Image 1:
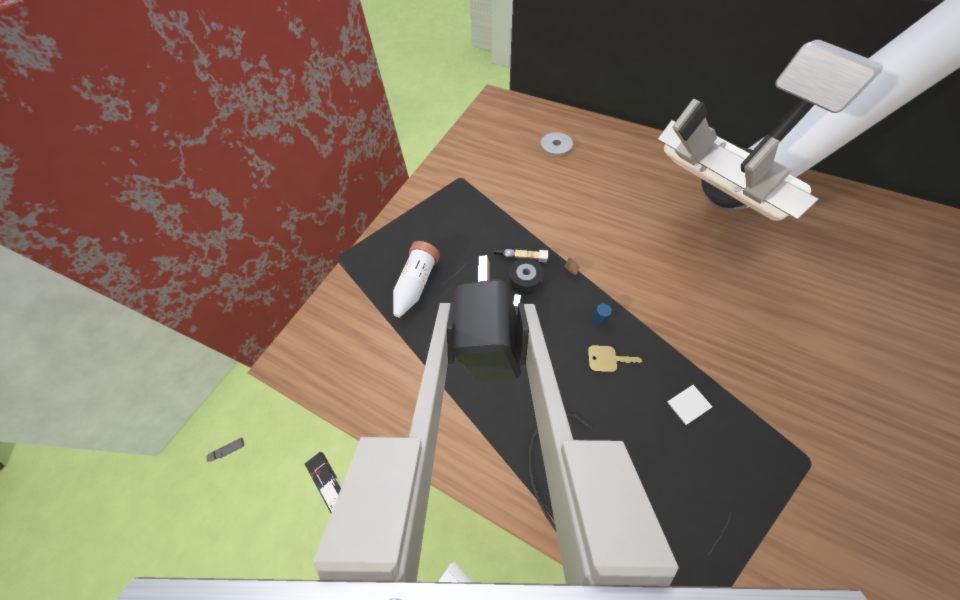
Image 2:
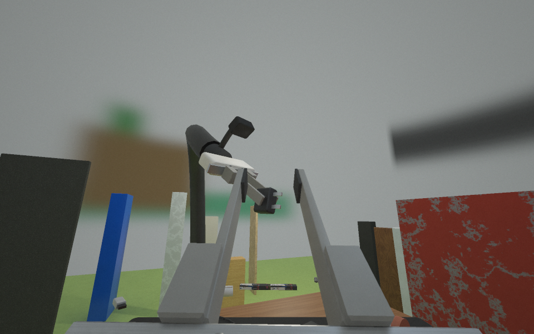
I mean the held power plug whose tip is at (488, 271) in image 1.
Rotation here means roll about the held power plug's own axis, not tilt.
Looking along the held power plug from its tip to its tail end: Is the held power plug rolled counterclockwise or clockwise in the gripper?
clockwise

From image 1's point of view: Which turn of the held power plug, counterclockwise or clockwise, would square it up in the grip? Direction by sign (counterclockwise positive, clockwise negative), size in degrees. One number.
-13.3
